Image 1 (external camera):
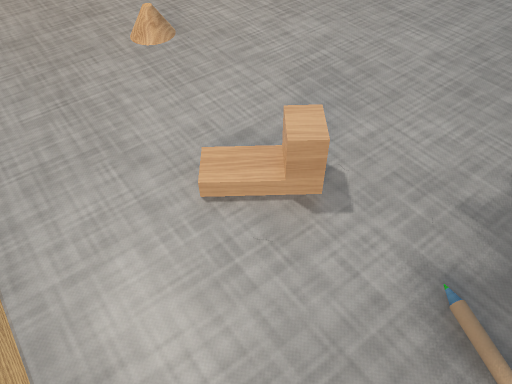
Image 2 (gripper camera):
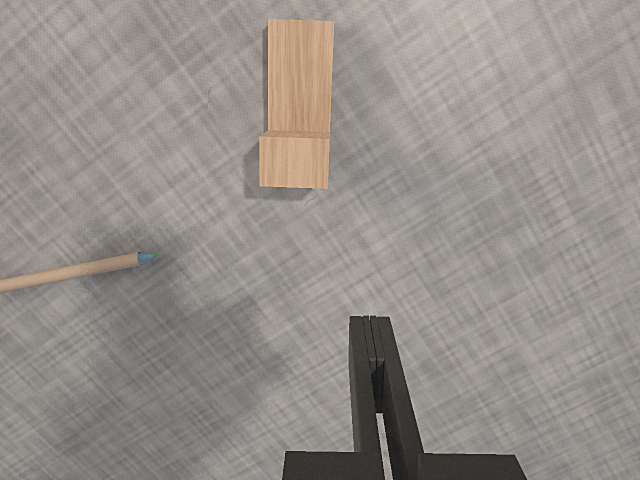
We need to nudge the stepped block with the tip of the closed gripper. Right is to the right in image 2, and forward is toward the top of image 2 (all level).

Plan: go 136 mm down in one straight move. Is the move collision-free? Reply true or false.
true
